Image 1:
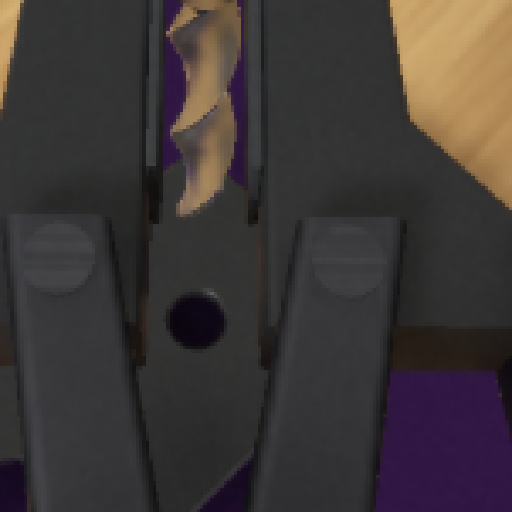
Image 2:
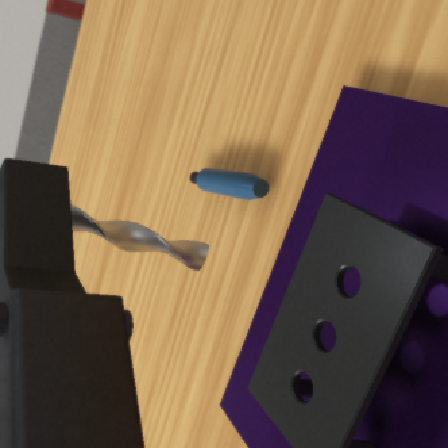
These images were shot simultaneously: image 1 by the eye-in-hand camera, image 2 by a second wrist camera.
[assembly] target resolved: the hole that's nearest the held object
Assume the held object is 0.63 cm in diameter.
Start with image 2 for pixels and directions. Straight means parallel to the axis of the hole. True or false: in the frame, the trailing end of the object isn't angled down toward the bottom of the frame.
True
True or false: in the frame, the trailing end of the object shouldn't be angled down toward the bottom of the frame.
False
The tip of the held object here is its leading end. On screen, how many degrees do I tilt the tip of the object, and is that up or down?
6°, up
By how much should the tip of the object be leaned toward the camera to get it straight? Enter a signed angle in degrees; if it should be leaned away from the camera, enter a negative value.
-3°
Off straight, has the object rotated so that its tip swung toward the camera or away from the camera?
Toward the camera
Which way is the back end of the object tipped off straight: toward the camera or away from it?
The back end is tipped away from the camera.
